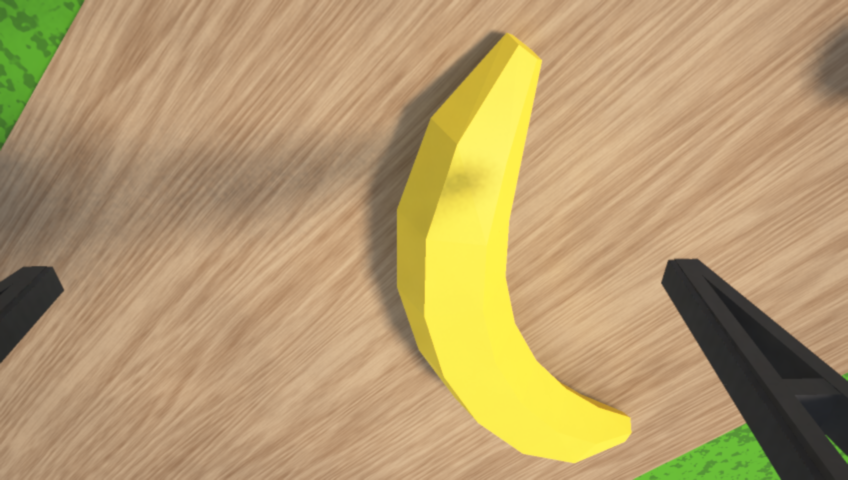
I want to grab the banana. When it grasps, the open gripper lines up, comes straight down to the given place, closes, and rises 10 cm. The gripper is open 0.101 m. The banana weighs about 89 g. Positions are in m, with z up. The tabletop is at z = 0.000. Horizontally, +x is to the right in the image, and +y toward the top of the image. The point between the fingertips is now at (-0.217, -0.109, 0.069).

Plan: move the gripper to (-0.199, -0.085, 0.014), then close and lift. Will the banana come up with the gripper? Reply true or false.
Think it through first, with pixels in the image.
Open fingertips: (232, 47) and (672, 43)
Their height above the table: 0.014 m
Way in: clear.
Between the pads: nothing. They close 0.004 m short of it.
Answer: false

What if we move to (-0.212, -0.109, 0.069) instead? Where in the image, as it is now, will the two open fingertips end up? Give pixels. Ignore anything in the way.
(88, 277) and (692, 270)

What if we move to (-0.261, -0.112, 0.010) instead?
(21, 148) and (406, 144)

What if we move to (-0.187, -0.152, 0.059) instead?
(287, 398) and (729, 392)
